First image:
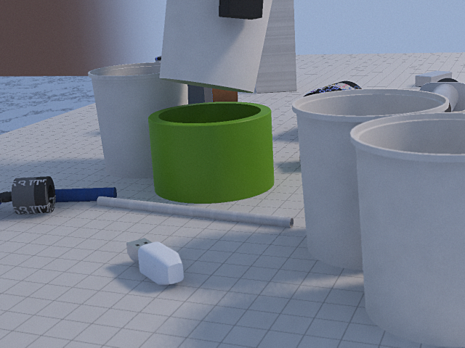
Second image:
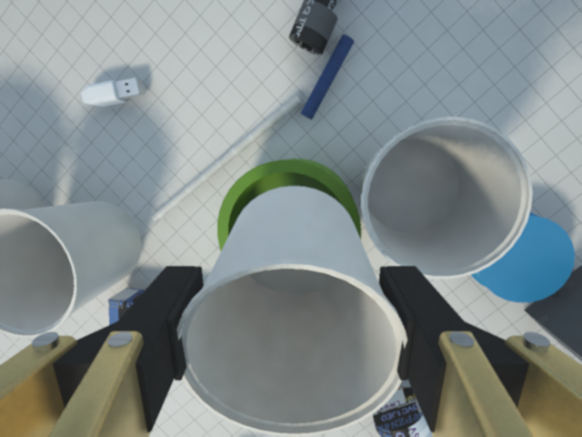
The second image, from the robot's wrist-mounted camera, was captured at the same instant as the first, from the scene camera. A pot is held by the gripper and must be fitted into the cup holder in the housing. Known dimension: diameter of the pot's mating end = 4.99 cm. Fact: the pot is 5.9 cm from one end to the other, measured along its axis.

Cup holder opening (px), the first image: (209, 112)
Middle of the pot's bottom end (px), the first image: (206, 85)
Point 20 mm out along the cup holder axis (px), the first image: (207, 74)
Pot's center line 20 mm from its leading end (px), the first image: (212, 47)
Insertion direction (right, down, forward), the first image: [0.06, 0.96, 0.27]
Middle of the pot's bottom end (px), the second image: (294, 244)
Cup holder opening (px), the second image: (287, 233)
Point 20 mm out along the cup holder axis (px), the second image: (280, 245)
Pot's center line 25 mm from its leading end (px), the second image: (293, 281)
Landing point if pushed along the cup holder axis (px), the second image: (297, 236)
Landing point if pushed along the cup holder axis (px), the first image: (208, 111)
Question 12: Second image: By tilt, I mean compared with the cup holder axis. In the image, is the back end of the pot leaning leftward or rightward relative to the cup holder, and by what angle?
Rightward, 5°
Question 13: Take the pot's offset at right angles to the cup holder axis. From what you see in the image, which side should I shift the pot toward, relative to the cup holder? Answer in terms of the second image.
The left
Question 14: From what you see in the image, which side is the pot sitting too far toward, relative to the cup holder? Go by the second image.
The right
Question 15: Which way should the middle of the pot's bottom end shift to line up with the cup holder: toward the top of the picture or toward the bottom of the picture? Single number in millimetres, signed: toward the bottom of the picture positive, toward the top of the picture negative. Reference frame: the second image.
-1
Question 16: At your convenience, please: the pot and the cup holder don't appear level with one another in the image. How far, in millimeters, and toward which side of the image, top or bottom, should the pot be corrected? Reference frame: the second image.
Toward the top, 1 mm
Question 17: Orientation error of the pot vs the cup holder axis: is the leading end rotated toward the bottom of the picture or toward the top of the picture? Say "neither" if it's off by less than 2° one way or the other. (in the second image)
Up
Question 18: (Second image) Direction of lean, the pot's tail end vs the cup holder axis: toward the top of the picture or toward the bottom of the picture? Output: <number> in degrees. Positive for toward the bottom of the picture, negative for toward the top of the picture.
+15
